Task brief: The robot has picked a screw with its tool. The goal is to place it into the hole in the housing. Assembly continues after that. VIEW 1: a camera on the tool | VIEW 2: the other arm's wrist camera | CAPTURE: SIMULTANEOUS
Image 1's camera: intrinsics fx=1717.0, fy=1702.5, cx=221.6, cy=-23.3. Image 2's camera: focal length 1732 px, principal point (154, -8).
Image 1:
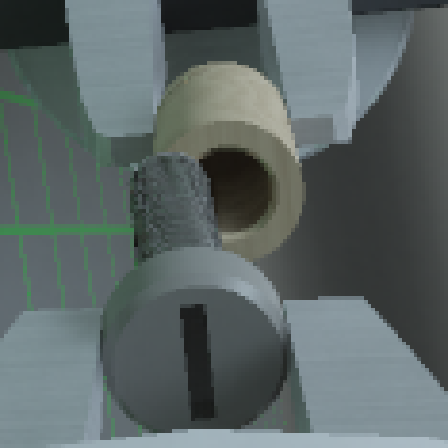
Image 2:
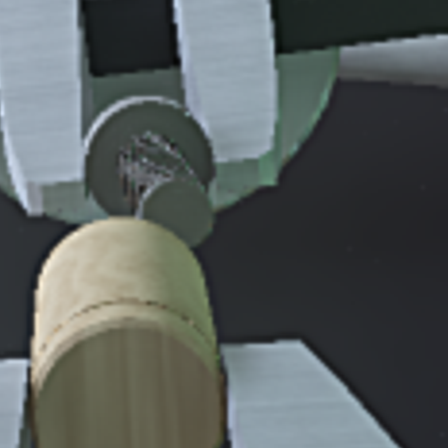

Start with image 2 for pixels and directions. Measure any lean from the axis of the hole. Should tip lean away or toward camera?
away

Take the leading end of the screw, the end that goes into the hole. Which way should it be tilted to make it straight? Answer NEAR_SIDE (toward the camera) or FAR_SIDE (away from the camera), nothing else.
FAR_SIDE

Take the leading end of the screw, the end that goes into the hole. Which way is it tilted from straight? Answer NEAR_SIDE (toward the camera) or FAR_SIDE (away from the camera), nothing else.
NEAR_SIDE

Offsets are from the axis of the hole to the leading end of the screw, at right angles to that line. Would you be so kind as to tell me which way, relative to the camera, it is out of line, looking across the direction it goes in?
Toward the camera

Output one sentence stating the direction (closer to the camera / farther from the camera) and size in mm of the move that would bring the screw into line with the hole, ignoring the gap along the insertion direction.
Move it 4 mm farther from the camera.

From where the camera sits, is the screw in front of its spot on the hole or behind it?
in front

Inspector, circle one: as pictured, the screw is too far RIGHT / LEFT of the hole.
Right

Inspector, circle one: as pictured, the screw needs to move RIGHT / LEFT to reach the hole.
Left

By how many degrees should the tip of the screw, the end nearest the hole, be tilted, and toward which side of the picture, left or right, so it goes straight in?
4° to the left
